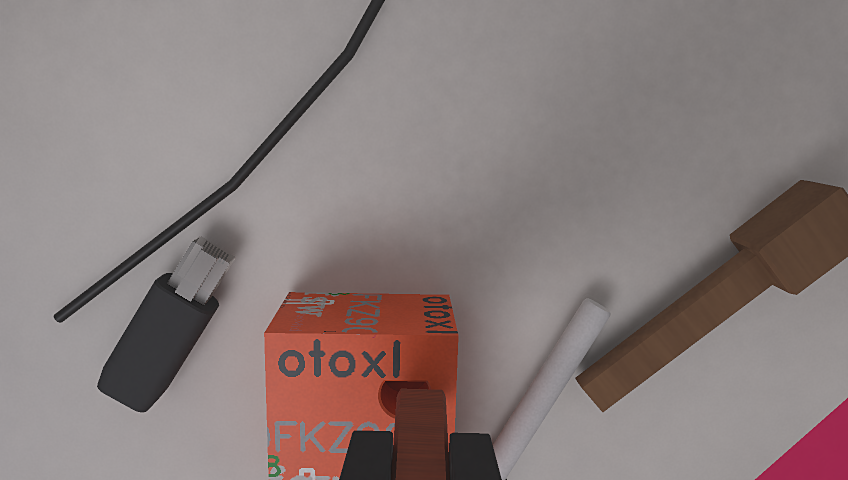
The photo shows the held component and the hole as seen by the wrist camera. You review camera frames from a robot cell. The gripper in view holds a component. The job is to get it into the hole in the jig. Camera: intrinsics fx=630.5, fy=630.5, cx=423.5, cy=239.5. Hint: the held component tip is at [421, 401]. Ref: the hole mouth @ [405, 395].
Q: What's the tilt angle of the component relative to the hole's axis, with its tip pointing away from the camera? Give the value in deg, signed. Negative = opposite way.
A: -8.4

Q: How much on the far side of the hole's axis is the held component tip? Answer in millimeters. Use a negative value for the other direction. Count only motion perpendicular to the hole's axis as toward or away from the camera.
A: -0.6

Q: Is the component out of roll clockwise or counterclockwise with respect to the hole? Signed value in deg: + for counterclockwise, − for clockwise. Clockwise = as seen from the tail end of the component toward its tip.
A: 0.0

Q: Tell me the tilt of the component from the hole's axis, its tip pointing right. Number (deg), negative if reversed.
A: 1.8

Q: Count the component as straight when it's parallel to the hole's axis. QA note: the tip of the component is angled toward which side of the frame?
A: Right

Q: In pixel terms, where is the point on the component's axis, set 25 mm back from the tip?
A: [420, 472]

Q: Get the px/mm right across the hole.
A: 4.0

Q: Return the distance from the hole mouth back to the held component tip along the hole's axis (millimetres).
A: 4.4 mm

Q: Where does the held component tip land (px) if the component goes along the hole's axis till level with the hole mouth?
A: [420, 393]

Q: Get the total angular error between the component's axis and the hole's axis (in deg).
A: 8.6°
